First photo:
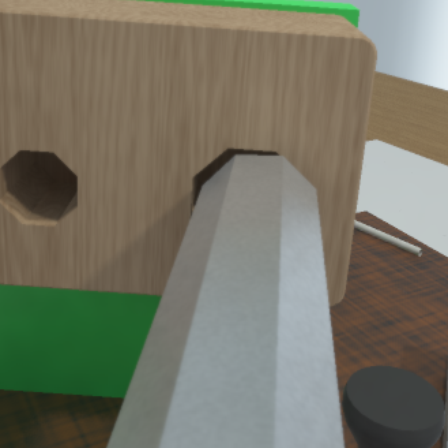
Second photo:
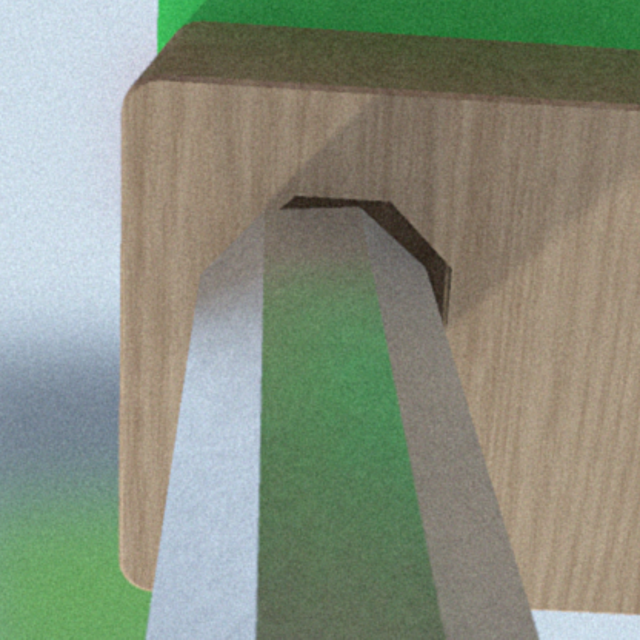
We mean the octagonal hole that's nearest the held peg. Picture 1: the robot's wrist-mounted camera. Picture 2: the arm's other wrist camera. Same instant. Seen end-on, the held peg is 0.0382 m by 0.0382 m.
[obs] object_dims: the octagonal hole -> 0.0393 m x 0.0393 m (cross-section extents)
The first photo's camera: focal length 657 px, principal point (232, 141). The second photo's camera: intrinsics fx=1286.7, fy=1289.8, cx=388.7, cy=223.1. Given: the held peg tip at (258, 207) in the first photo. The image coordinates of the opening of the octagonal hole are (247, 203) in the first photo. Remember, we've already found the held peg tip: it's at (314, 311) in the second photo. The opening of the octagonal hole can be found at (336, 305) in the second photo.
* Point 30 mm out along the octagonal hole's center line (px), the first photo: (248, 242)
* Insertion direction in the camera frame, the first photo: [0.02, -0.30, 0.95]
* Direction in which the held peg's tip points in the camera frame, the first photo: [0.08, -0.28, 0.96]
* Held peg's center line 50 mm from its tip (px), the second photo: (325, 454)
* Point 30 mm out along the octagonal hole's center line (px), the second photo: (332, 378)
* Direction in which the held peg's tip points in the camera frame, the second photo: [-0.08, -0.33, 0.94]
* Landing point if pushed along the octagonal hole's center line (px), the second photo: (314, 305)
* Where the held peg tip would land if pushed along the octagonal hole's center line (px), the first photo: (258, 204)
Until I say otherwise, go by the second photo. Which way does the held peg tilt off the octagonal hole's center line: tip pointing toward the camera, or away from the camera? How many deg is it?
Toward, 0.7 degrees
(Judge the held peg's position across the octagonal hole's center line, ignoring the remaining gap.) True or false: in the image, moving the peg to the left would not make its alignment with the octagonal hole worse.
False
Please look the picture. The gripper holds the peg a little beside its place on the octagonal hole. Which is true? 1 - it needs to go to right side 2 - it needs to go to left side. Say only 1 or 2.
1
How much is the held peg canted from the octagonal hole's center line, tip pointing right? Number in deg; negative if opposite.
-3.9
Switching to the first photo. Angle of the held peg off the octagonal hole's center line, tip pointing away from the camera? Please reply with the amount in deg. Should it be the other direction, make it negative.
1.2
